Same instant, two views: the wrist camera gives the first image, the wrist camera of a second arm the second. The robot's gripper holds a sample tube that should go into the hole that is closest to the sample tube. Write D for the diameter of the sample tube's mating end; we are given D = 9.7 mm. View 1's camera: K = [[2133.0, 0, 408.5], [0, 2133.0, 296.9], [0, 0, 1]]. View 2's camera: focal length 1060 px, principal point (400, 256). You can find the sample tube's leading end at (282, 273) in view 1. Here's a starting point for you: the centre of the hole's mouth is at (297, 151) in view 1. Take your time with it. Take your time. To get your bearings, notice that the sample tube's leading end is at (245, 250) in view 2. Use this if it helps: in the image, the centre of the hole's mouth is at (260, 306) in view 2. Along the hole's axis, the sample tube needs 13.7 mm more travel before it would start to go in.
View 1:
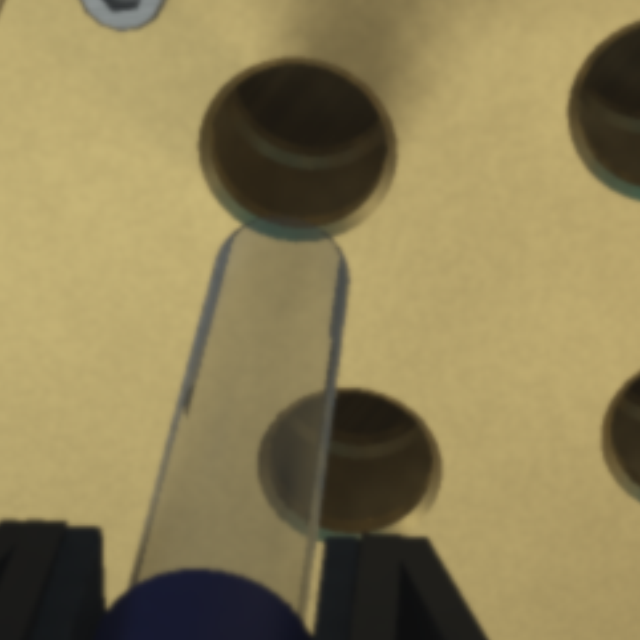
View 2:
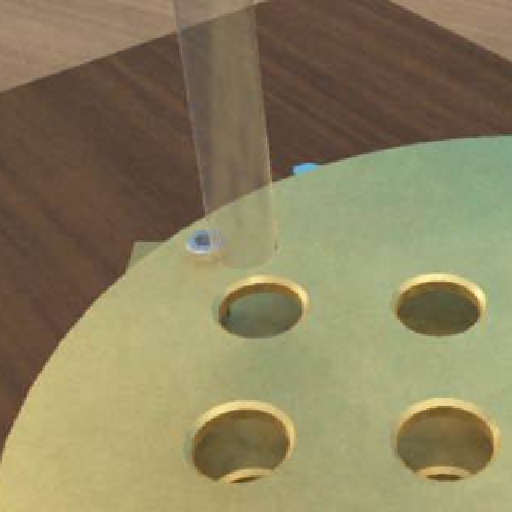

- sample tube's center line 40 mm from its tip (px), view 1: (218, 595)
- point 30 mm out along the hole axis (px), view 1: (259, 333)
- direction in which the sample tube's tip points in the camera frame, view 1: [0.03, -0.44, 0.90]
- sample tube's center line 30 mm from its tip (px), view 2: (221, 66)
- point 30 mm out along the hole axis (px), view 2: (240, 142)
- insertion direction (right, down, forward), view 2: [0.01, 0.79, 0.62]
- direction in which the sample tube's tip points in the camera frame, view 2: [0.01, 0.79, 0.62]
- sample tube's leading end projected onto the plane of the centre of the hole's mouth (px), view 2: (254, 321)
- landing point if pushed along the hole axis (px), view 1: (298, 195)
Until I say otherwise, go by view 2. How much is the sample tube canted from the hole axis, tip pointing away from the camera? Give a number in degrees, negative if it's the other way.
0
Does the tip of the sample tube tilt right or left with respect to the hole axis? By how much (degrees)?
0°
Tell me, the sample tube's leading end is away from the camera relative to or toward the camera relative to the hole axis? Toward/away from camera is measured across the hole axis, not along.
toward
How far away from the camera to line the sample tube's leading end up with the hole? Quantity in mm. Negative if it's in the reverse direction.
3
